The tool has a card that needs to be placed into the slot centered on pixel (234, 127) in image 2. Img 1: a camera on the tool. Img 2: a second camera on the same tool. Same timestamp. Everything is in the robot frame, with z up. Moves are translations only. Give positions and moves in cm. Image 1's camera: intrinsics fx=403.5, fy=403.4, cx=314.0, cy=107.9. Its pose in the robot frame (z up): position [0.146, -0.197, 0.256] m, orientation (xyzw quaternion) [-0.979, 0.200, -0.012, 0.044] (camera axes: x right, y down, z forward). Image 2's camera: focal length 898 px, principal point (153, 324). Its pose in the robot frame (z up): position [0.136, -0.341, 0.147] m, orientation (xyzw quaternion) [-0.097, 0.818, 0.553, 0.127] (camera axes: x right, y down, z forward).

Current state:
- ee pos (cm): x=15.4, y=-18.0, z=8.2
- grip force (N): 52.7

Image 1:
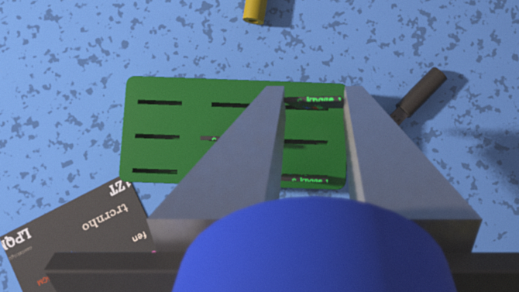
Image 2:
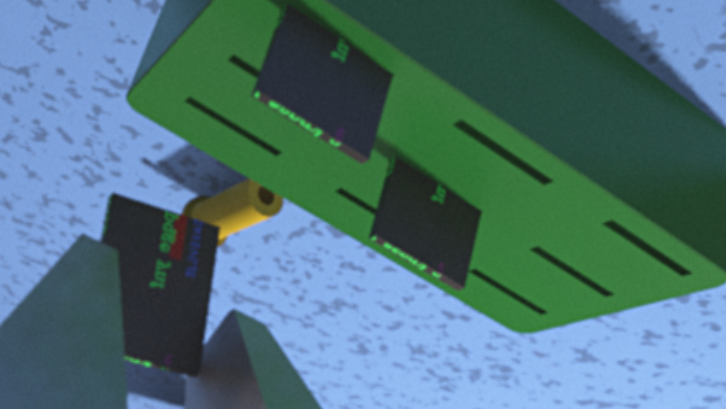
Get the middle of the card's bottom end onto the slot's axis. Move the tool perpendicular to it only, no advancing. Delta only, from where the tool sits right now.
x=-0.7, y=0.5, z=0.0
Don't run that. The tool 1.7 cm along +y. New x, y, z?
x=15.4, y=-16.3, z=8.2
